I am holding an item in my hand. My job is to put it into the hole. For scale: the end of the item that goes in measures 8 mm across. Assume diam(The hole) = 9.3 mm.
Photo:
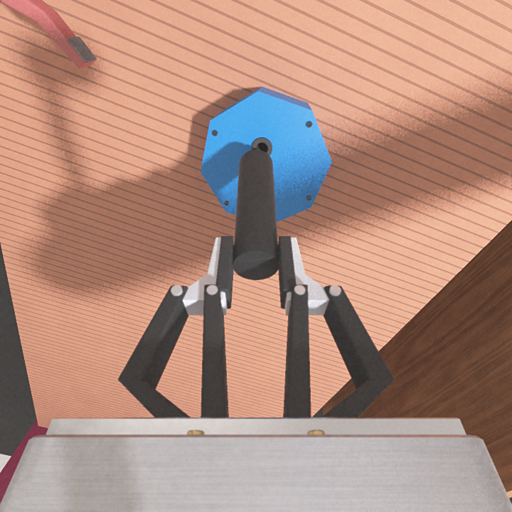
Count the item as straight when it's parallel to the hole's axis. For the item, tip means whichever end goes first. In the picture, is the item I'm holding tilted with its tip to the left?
Yes

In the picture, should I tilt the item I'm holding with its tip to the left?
No

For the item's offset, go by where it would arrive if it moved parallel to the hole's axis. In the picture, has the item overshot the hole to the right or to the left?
It has overshot to the left.

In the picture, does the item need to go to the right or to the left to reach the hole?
It needs to go to the right.

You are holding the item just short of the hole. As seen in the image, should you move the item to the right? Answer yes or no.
Yes

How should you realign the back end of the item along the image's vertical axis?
Tilt it up

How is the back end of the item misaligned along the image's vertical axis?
Tilted down

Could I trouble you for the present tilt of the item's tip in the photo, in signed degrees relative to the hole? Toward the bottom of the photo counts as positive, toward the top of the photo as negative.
-14°
